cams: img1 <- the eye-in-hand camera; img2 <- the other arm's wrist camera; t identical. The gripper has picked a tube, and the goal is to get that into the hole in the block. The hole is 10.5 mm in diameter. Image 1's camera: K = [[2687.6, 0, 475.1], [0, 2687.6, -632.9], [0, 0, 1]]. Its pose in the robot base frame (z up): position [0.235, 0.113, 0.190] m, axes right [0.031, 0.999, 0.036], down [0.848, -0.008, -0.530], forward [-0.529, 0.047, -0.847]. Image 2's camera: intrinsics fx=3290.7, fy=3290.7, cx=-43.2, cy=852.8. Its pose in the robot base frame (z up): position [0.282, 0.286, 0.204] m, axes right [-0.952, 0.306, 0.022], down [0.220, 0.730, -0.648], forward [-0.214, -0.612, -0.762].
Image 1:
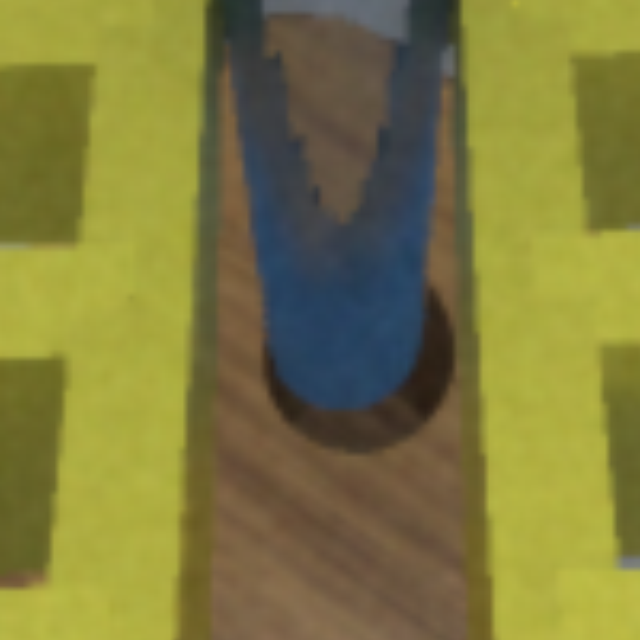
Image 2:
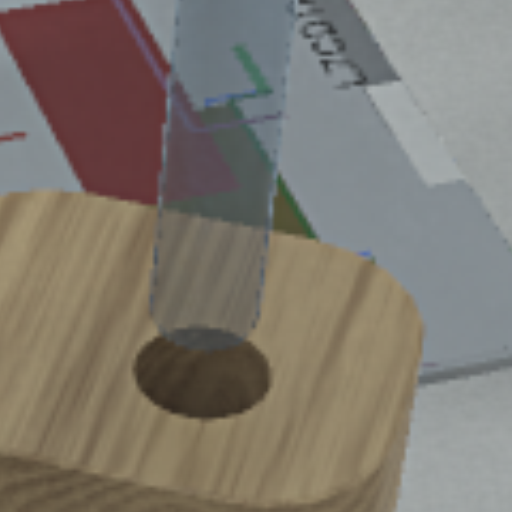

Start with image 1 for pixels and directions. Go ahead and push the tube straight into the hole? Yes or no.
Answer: Yes. It's lined up and straight, so slide it straight in.
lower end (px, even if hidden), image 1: [344, 331]
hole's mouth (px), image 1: [358, 350]
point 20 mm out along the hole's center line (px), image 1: [357, 258]
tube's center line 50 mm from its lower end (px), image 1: [336, 22]
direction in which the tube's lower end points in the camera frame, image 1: [-0.04, 0.53, 0.85]
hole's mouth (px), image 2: [202, 372]
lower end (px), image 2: [203, 318]
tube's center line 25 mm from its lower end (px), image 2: [232, 38]
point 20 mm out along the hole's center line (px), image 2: [224, 158]
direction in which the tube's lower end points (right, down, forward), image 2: [-0.02, 0.65, 0.76]
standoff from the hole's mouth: 4.7 mm
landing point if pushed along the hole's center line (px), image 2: [198, 366]
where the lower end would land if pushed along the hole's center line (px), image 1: [344, 351]
